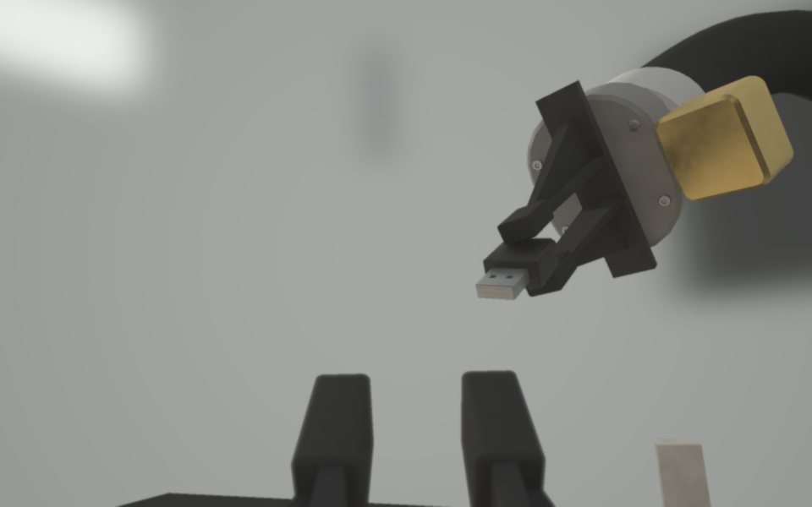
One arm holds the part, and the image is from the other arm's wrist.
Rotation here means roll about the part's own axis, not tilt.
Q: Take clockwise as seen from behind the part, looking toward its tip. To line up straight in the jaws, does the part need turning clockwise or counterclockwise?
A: clockwise
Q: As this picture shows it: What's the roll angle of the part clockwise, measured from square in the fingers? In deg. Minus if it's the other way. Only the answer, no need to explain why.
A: 16
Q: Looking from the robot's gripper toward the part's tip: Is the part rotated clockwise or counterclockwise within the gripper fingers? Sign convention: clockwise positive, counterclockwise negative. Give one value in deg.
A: -16
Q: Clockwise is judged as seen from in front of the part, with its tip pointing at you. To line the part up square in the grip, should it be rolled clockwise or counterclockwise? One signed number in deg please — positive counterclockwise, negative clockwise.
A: 16
